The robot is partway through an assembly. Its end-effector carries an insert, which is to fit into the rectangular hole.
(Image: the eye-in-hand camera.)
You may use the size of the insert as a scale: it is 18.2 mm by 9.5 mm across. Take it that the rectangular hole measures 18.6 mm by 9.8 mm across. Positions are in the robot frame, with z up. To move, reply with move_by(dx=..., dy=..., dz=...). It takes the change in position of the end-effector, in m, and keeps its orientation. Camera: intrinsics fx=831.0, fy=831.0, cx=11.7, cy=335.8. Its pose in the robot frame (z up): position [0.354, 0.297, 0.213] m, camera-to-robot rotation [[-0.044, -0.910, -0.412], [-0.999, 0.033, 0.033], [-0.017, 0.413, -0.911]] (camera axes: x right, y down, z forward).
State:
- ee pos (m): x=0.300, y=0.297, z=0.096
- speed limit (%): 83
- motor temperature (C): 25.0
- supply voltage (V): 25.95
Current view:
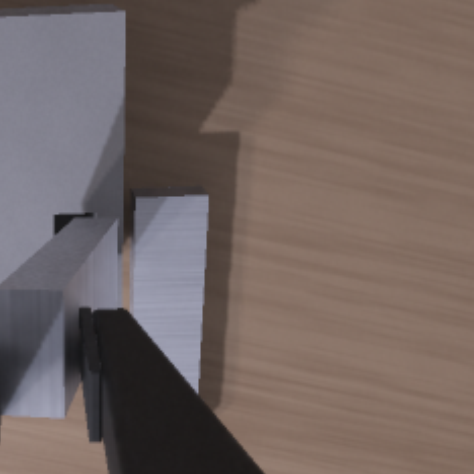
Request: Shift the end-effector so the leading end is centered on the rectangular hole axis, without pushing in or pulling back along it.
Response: move_by(dx=0.000, dy=0.004, dz=0.000)

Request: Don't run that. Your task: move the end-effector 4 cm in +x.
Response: move_by(dx=0.040, dy=0.000, dz=0.000)
